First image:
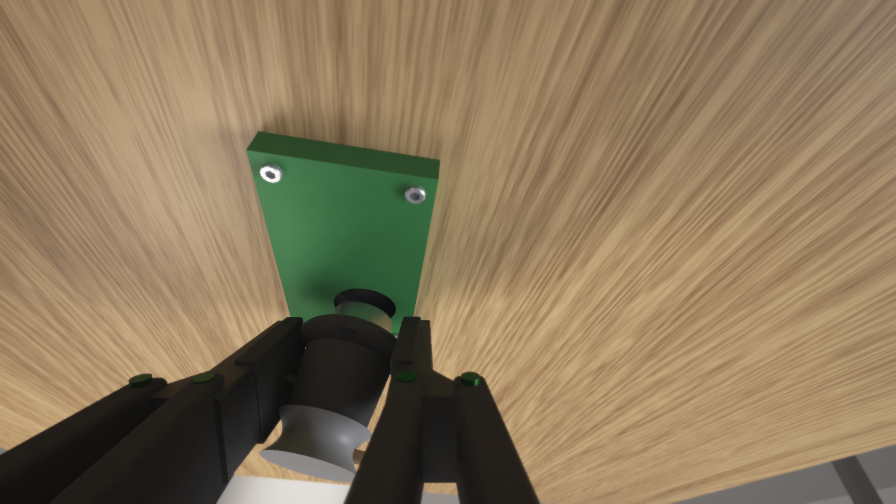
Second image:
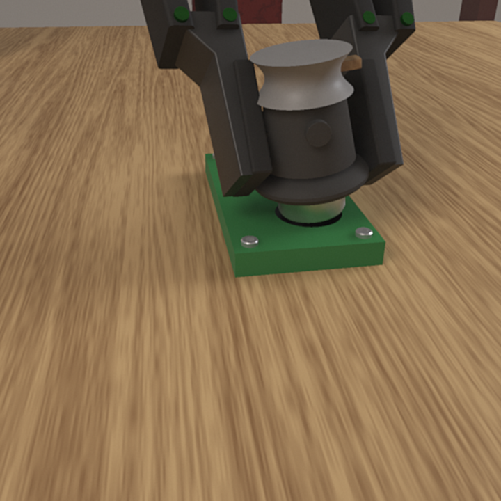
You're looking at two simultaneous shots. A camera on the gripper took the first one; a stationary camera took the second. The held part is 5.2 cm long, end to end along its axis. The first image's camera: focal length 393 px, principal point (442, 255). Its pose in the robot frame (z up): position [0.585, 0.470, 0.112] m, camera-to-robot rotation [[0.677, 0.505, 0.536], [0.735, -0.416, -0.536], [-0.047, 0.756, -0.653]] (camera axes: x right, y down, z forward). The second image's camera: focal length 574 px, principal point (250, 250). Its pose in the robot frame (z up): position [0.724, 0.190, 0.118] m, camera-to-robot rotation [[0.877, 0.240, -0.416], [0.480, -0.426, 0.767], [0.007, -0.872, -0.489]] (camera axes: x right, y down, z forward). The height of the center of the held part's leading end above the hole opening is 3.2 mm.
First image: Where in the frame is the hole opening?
(365, 306)
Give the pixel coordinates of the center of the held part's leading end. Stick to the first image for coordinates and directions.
(364, 317)
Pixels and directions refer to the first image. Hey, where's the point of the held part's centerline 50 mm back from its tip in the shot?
(312, 459)
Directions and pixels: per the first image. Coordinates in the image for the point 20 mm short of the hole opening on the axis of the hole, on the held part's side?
(354, 355)
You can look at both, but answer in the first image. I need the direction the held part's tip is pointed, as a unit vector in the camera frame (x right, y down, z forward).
[0.18, -0.75, 0.64]
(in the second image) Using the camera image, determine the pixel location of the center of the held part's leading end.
(311, 207)
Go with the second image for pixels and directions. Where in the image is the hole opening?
(308, 212)
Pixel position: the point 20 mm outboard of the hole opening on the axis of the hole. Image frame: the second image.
(311, 158)
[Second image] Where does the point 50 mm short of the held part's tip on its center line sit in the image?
(301, 59)
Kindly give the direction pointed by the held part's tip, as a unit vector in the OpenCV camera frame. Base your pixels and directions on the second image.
[0.12, 0.84, 0.52]
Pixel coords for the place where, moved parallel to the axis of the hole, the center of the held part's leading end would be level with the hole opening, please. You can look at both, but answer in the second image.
(311, 215)
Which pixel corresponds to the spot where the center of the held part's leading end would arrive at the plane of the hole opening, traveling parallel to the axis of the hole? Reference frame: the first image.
(365, 310)
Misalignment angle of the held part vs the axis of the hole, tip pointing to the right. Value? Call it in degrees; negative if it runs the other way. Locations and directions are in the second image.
7
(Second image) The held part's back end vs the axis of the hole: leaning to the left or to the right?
Left
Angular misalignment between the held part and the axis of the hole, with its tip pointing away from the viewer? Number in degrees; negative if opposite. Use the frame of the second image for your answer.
3
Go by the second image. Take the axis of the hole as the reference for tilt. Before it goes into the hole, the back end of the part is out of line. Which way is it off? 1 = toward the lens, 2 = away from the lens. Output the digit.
1
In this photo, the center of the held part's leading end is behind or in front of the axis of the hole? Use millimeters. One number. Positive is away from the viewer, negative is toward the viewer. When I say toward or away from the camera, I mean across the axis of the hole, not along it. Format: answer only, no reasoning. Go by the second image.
-3
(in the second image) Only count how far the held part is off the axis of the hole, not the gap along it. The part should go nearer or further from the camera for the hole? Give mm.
Further, 3 mm.
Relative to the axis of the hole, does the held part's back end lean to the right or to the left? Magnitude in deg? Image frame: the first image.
Left, 7°
